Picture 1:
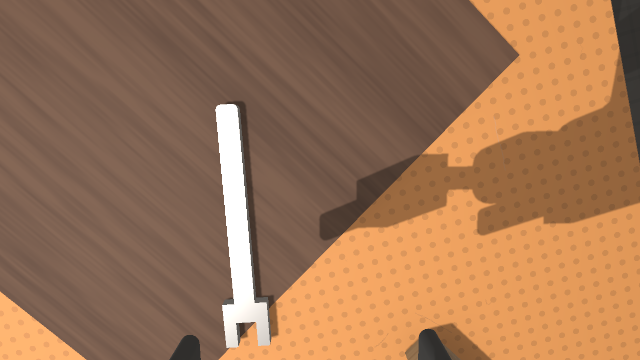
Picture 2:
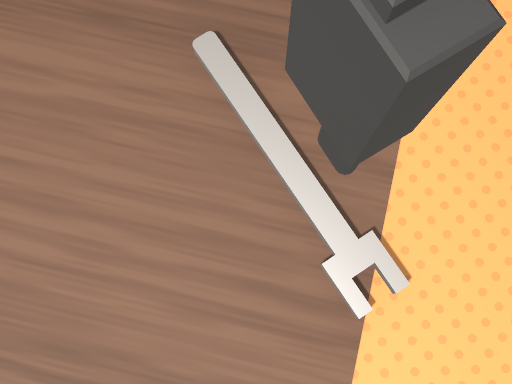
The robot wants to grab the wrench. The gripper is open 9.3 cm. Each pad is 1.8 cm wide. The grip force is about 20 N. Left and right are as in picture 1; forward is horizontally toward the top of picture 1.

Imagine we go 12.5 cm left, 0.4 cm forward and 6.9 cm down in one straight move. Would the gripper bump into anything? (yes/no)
no
